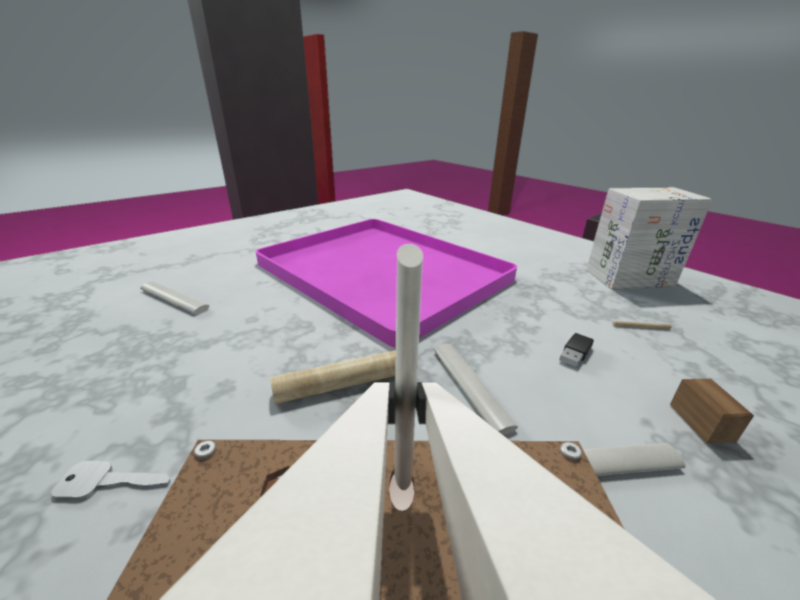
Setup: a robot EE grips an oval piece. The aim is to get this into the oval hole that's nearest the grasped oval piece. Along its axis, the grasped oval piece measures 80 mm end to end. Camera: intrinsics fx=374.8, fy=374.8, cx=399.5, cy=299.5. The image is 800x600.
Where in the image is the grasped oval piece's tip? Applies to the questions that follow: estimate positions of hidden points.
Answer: (403, 470)

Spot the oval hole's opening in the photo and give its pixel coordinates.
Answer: (401, 485)

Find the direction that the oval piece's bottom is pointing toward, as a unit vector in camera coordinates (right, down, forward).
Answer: [-0.02, 0.87, 0.49]

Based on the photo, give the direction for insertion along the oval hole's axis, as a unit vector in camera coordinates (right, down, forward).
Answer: [-0.02, 0.87, 0.49]

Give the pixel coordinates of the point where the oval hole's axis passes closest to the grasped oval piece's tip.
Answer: (401, 485)

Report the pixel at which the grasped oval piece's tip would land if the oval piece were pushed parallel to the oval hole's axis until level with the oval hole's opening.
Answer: (403, 471)

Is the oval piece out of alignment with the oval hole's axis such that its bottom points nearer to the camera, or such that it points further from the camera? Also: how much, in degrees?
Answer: 0 degrees

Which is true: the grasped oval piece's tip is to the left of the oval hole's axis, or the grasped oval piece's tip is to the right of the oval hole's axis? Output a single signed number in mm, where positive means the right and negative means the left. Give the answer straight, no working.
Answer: 0.4

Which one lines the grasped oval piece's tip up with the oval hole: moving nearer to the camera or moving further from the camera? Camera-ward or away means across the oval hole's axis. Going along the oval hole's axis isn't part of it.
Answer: nearer

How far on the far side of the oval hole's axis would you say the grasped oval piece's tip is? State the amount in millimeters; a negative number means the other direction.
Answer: 5.5
